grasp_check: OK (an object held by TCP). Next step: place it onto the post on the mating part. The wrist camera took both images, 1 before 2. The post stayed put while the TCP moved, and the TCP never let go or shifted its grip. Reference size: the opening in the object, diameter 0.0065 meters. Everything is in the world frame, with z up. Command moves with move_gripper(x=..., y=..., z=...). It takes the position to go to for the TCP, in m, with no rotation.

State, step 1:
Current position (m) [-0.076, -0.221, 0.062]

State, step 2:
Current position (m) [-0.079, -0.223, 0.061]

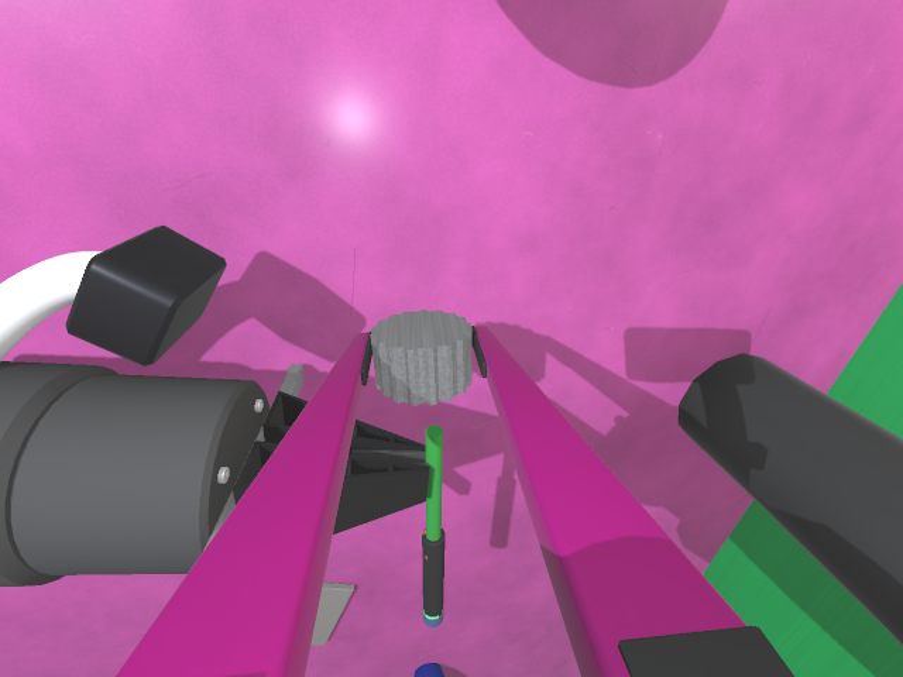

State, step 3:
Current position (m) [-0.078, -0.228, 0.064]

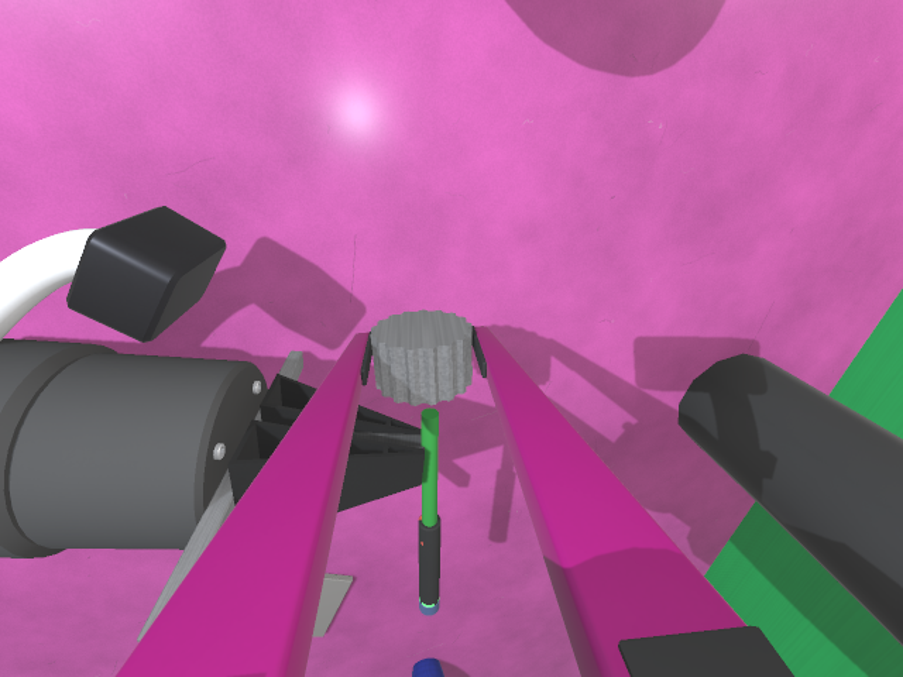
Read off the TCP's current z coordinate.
0.064
